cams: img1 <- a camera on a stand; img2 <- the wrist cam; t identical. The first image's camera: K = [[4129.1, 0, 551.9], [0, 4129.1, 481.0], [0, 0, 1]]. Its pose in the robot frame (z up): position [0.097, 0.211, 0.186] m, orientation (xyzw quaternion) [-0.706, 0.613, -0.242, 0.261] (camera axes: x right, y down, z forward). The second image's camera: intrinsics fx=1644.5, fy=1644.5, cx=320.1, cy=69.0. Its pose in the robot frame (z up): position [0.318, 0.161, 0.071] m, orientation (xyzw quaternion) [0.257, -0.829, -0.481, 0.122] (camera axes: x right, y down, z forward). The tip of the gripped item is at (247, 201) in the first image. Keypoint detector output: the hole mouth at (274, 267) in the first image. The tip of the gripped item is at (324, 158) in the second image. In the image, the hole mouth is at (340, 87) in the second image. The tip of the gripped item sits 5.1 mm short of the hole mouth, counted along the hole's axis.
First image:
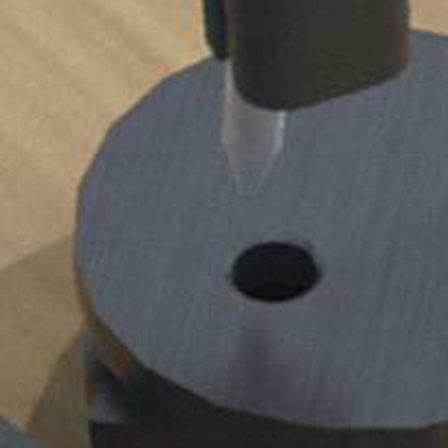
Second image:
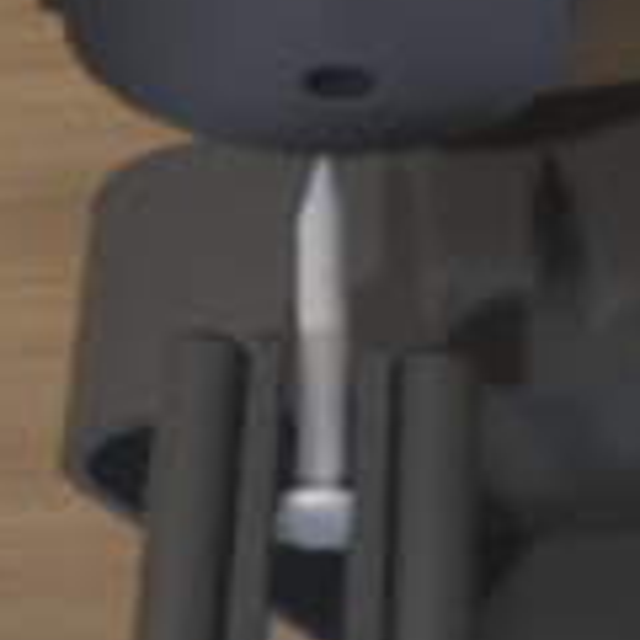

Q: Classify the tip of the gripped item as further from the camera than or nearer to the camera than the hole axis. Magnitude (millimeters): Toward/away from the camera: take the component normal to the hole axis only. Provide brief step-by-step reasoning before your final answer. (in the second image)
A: The second image: tip at (324, 158), hole at (340, 87)
The first image: tip at (247, 201), hole at (274, 267)
Let g be the gap along the axis, d the offset away from the second image's camera, and s the offset to the right in the second image
s ≈ -0.9 mm
In the second image it looks 5.0 mm out along the axis: 0.87 g + 0.5 d = 5.0
In the first image it looks -1.4 mm across the axis (right is positive): -0.94 d + 0.35 s = -1.4
Solving: g = 5.1 mm, d = 1.2 mm
Answer: 1.2 mm further
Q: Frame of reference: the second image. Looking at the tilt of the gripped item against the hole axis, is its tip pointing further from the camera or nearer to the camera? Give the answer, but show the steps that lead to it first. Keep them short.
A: If it were straight, the gripped item would be seen about 63° from end-on
It's seen about 58° from end-on
Its tail end leans 63 - 58 = 5° nearer to the camera, so its tip points further from the camera
Answer: further
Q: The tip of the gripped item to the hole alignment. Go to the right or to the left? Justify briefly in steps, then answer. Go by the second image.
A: Tip at (324, 158), hole at (340, 87)
Gap along the axis ≈ 5.1 mm
Pushed straight in, it lands at (327, 94)
Its miss has a component of 12.6 px to the left
Scale that way ≈ 14.1 px/mm
Offset = 12.6 / 14.1 = 0.9 mm
Answer: right
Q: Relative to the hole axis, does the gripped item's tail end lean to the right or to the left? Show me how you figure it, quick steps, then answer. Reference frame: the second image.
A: Tip at (324, 158)
20 mm back along its center line: (324, 429)
If it were straight, that would be at (310, 437)
The difference has a component of 13.3 px to the right
At about 15.85 px/mm, that's 13.3 / 15.85 = 0.8 mm
Its tail end leans asin(0.8 / 20) = 2° that way, so its tip points to the left
Answer: right
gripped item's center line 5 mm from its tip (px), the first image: (252, 139)
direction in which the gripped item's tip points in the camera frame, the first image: [-0.11, 0.65, 0.75]
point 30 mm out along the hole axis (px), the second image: (321, 510)
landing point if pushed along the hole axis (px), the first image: (250, 263)
